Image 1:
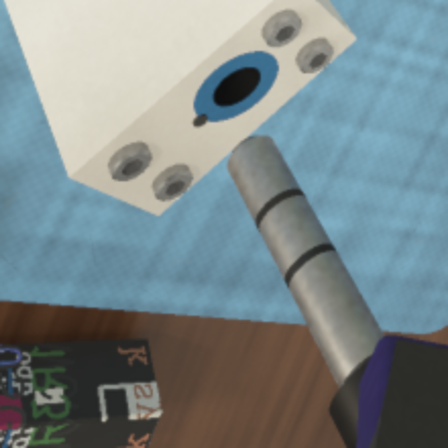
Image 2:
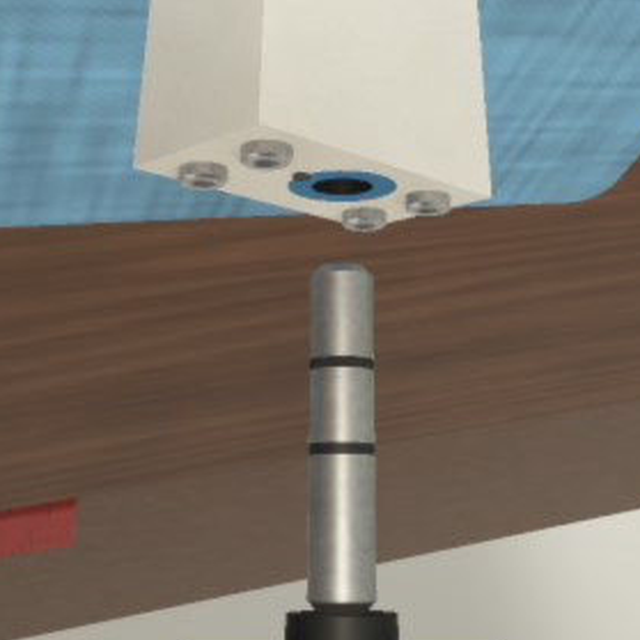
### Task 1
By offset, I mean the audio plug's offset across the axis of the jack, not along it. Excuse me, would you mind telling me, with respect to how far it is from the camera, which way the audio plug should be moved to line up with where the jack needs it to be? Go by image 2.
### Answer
Farther from the camera
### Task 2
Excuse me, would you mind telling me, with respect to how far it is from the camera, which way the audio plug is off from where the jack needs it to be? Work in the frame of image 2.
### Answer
Too near the camera
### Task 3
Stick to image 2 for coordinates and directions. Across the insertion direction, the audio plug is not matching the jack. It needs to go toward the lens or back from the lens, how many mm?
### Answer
Back from the lens, 3 mm.
